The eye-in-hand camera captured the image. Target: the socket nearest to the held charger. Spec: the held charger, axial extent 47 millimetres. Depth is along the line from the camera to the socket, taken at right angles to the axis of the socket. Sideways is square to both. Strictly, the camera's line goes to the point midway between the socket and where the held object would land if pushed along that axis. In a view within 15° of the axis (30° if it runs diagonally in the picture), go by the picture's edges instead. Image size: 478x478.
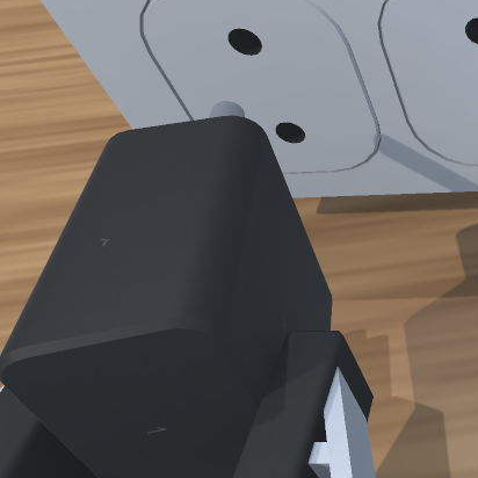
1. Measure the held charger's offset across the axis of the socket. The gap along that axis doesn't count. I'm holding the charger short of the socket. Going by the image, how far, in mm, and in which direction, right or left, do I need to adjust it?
3 mm, left
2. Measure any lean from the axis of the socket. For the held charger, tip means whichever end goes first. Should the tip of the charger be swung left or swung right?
It should be swung right.
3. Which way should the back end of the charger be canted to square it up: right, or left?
It should be canted left.
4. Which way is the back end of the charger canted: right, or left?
It's canted right.
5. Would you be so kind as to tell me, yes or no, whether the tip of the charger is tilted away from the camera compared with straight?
Yes
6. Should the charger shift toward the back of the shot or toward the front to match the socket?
Toward the front
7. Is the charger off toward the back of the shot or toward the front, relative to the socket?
Toward the back
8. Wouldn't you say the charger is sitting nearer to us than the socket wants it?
No
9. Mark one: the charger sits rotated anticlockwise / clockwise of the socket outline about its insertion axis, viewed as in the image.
clockwise
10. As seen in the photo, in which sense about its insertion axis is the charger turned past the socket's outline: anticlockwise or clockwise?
clockwise
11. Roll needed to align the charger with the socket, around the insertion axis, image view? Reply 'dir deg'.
ccw 3
